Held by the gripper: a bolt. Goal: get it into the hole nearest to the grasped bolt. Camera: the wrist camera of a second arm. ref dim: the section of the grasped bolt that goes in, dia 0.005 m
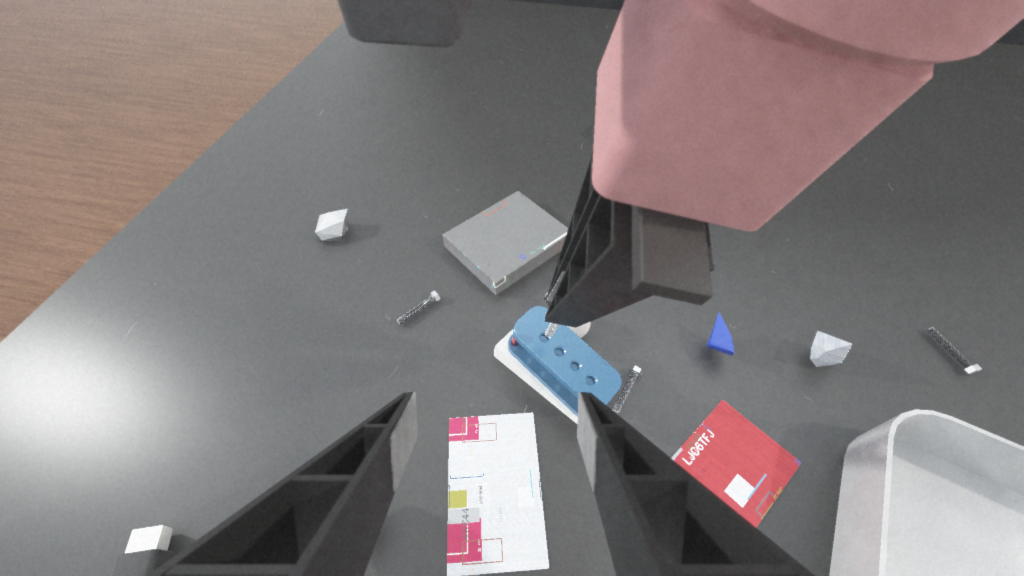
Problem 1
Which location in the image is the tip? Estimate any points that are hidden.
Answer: (548, 333)
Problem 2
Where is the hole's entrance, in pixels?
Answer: (544, 337)
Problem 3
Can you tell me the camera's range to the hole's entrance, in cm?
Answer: 27.2 cm
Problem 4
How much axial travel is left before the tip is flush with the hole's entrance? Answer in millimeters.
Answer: 11.6 mm
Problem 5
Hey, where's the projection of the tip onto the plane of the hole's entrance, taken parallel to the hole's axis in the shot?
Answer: (544, 341)
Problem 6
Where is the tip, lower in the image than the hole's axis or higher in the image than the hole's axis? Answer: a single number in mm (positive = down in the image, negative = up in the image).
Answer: 2.6
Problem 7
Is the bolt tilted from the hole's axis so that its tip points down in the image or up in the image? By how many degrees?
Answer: 0°
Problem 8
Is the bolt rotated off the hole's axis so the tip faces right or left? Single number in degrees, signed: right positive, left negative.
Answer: 1
